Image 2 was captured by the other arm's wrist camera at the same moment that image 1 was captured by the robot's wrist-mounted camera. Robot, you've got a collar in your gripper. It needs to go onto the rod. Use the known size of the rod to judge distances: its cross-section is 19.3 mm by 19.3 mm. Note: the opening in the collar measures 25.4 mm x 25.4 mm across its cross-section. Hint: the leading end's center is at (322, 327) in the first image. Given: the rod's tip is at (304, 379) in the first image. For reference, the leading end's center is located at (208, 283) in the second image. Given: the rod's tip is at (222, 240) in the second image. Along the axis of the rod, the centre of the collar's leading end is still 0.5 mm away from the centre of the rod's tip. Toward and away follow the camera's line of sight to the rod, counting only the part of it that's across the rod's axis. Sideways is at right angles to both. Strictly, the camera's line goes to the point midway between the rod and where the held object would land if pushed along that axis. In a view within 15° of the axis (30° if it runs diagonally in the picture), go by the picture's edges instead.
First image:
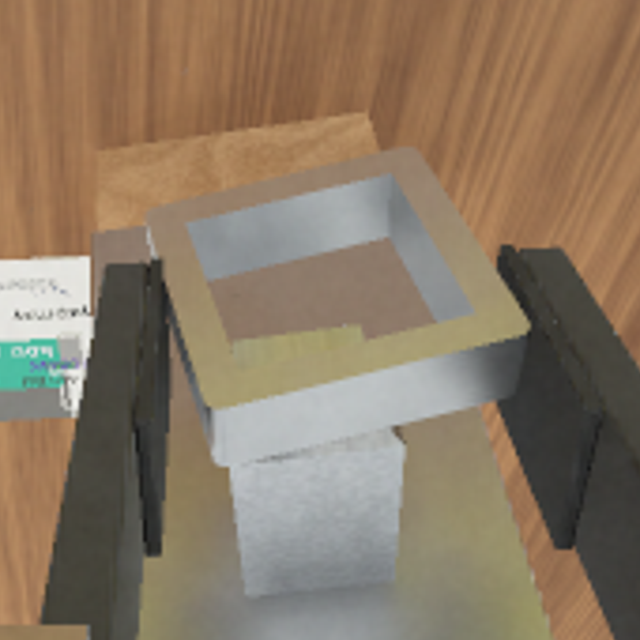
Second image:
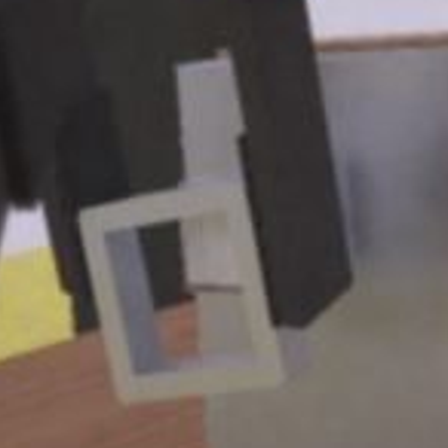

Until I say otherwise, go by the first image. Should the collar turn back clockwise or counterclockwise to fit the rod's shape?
clockwise
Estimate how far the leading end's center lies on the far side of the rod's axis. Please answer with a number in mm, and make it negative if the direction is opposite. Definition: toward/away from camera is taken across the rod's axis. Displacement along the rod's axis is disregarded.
8
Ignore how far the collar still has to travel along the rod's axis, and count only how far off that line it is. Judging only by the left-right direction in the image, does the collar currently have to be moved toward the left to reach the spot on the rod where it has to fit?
Yes
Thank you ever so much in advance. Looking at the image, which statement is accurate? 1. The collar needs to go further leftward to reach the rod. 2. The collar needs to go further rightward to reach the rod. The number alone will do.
1
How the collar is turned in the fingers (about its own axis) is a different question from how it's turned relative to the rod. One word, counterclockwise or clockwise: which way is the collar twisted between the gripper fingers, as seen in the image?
counterclockwise
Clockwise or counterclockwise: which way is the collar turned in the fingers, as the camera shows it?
counterclockwise
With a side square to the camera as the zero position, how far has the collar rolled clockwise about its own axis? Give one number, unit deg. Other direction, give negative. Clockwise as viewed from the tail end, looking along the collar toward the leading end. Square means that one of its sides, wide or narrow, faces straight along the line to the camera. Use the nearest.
-17
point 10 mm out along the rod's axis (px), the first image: (301, 316)
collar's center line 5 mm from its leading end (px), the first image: (321, 296)
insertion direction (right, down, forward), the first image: [0.14, 0.62, 0.77]
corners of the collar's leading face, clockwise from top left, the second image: (109, 202), (271, 170), (315, 370), (150, 389)
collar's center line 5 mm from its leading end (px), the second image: (193, 289)
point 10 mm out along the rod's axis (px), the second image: (191, 251)
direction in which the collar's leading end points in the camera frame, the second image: [0.50, -0.08, 0.86]
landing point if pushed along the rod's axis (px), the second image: (210, 282)
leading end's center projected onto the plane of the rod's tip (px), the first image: (322, 330)
